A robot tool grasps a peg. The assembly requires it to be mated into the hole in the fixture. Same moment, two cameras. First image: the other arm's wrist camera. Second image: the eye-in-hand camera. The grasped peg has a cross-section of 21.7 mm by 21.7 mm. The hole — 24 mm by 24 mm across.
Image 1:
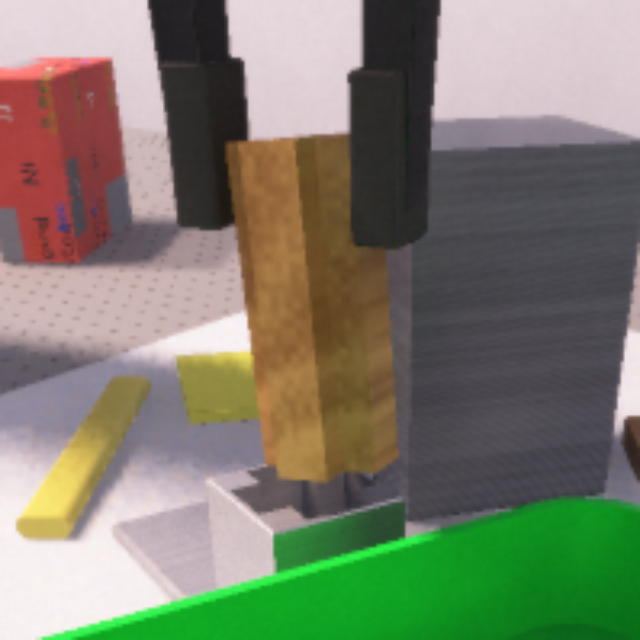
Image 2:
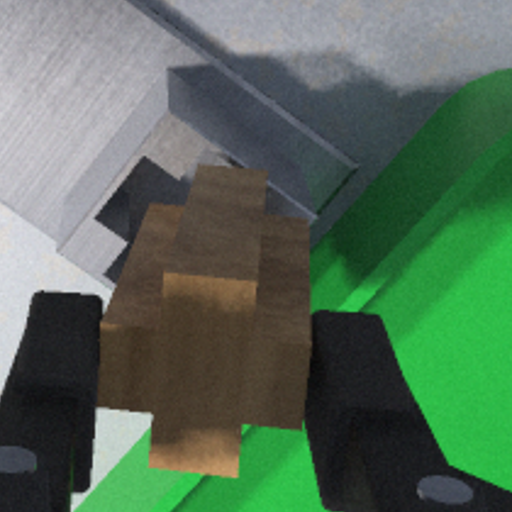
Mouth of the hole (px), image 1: (303, 487)
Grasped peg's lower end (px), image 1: (331, 461)
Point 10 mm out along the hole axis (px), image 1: (301, 434)
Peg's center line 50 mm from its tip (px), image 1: (302, 146)
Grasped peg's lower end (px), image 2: (225, 243)
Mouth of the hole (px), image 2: (186, 235)
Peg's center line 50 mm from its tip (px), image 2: (202, 372)
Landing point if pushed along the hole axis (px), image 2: (223, 230)
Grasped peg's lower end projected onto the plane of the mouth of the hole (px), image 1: (332, 489)

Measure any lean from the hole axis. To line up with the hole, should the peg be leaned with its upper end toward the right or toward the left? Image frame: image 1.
Its upper end should be leaned toward the right.

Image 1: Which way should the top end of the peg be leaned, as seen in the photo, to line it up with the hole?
Right

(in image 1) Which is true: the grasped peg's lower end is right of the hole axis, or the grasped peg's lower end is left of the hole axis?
Right

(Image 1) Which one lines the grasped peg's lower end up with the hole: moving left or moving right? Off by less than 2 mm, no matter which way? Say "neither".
Left

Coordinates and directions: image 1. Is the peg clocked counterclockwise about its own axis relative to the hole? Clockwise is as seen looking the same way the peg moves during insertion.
Yes

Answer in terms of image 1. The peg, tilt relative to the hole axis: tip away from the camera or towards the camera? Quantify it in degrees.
Towards, 7 degrees

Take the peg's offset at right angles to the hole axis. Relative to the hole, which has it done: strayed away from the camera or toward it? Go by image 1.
toward

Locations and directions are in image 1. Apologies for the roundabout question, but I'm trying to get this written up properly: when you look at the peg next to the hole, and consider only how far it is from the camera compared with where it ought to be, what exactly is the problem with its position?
It's too close to the camera
